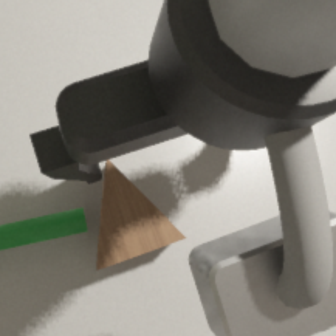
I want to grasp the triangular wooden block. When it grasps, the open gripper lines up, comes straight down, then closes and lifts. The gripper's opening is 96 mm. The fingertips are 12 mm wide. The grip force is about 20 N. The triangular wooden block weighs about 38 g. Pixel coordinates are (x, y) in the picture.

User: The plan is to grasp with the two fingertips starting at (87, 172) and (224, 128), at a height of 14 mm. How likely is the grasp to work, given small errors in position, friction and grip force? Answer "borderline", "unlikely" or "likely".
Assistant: unlikely
